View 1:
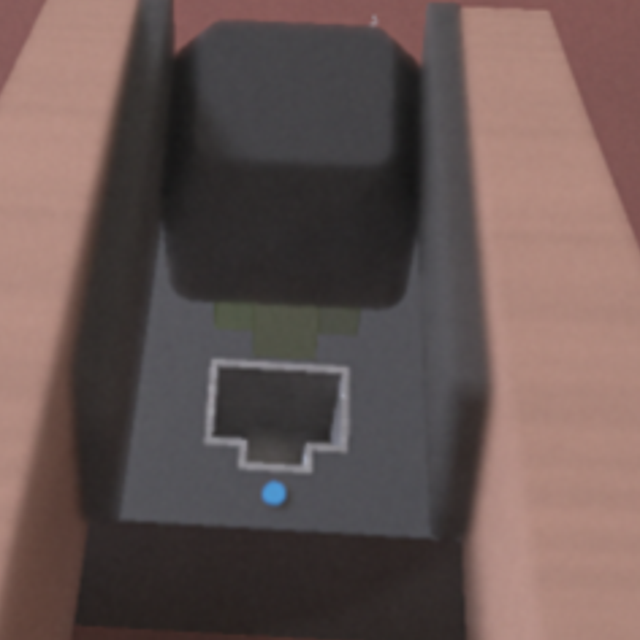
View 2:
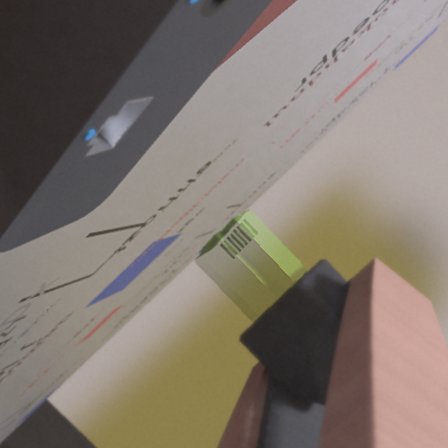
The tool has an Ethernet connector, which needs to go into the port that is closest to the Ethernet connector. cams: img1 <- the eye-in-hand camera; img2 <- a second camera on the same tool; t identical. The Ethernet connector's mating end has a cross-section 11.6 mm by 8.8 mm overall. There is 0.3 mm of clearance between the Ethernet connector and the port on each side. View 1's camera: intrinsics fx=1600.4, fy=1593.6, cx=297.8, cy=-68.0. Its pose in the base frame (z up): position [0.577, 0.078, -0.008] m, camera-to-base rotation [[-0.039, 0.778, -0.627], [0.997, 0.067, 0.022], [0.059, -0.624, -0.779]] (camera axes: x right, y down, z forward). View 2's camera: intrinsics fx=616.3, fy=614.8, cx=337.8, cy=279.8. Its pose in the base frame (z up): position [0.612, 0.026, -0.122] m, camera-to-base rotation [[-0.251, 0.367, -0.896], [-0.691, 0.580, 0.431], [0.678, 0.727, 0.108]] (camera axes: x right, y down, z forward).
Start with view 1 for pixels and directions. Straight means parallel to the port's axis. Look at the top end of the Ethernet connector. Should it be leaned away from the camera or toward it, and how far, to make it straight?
Away from the camera, 4 degrees
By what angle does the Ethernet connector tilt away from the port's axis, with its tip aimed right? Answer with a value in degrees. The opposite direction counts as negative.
+2
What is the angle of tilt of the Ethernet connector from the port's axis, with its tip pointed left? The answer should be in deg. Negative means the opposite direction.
-2
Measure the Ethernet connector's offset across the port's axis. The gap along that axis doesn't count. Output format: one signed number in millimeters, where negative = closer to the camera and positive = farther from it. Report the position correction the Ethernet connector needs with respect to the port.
1.0
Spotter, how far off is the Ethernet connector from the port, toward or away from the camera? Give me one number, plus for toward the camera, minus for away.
+1.0 mm
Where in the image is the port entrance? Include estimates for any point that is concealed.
(278, 404)
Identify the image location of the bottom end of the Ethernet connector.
(287, 295)
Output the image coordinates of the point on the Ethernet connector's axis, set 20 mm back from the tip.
(292, 188)
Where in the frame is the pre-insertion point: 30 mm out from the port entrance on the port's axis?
(296, 260)
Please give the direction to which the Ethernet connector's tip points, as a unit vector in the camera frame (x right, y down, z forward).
[-0.02, 0.58, 0.81]
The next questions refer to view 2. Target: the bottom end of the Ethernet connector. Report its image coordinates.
(221, 234)
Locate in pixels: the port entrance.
(119, 126)
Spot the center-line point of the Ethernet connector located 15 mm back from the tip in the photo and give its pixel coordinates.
(280, 296)
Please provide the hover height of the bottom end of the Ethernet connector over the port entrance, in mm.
25.4
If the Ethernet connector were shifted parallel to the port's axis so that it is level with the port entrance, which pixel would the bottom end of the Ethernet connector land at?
(117, 125)
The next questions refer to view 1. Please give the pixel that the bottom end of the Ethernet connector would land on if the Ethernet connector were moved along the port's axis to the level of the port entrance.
(273, 414)
